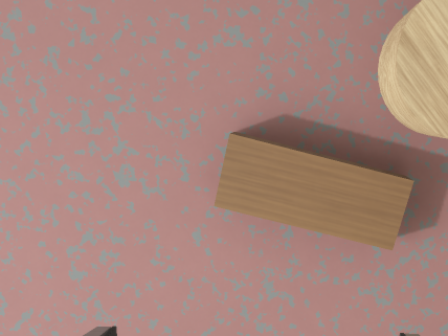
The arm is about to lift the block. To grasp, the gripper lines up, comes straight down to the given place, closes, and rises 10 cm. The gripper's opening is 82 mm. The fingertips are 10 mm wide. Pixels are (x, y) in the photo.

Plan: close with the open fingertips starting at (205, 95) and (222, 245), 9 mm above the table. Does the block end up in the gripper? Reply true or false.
false
